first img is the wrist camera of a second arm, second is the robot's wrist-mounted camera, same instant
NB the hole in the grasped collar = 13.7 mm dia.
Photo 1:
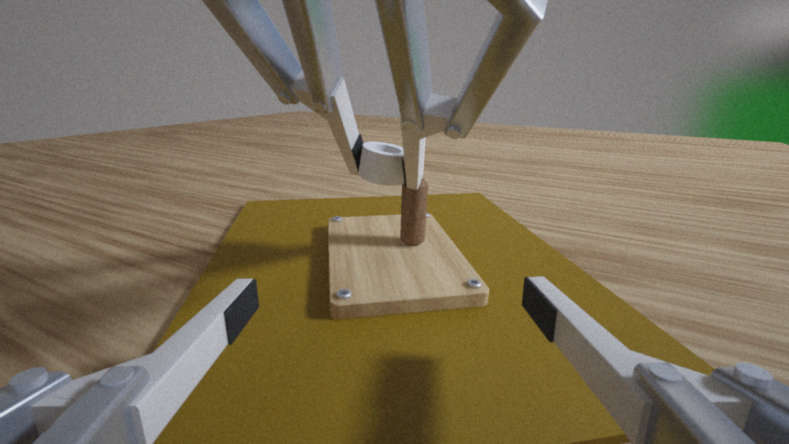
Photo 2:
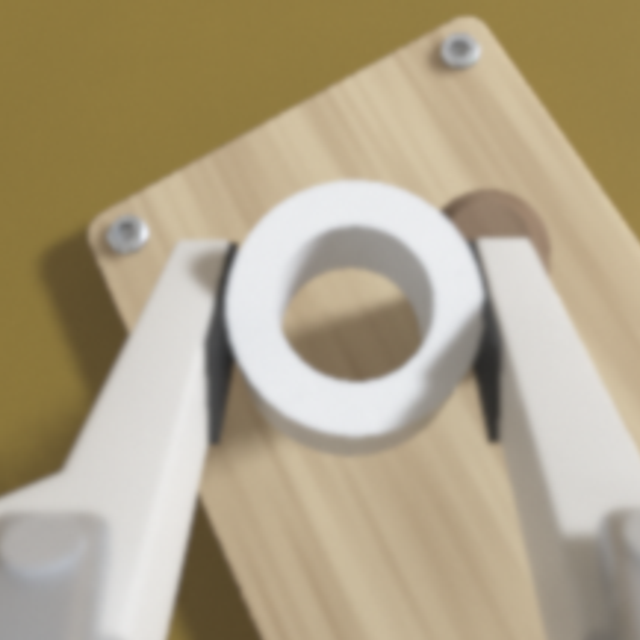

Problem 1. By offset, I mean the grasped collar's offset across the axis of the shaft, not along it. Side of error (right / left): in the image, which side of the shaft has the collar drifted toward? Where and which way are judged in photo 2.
Left

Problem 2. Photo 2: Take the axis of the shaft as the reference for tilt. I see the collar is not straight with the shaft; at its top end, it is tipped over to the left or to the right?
It is tipped to the right.

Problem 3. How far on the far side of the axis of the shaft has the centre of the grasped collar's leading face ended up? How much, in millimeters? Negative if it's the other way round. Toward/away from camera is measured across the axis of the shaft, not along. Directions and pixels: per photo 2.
-6

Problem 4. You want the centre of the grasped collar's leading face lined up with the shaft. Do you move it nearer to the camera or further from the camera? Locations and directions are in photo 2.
Further
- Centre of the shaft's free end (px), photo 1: [415, 179]
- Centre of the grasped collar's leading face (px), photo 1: [381, 177]
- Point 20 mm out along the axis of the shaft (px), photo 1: [417, 136]
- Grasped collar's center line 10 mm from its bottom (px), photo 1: [385, 156]
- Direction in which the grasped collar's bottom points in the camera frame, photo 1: [-0.18, 0.89, 0.42]
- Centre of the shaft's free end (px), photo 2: [487, 241]
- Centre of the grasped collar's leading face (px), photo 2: [350, 338]
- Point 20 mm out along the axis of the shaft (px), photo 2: [481, 169]
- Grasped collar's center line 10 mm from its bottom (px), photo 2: [354, 312]
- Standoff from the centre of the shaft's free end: 2 mm
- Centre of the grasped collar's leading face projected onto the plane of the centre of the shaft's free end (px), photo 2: [353, 342]
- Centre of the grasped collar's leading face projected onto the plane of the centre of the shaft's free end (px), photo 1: [381, 181]
